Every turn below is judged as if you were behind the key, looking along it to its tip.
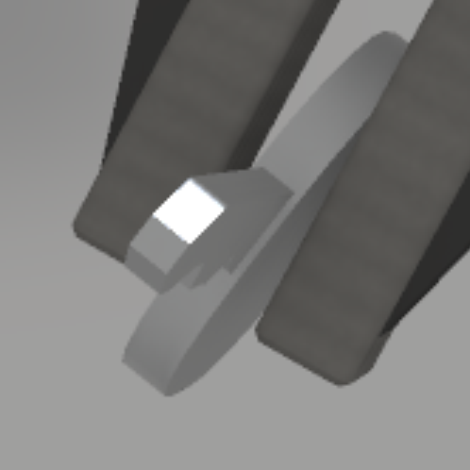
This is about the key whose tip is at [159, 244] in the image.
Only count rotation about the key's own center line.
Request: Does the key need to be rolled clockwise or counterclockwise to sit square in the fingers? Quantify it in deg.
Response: 9° clockwise
